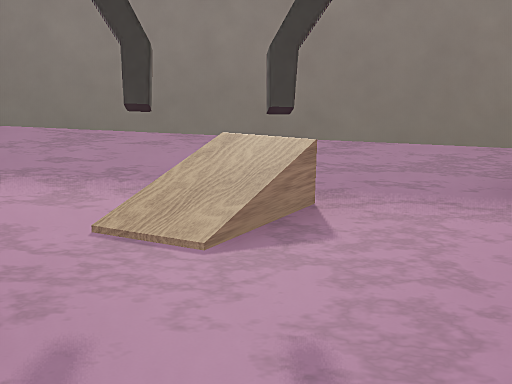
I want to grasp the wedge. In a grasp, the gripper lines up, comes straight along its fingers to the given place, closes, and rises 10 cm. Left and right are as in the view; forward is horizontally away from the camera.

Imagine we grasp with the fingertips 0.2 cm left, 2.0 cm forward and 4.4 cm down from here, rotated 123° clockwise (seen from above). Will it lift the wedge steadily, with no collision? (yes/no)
no

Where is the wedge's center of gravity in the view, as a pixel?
[231, 187]
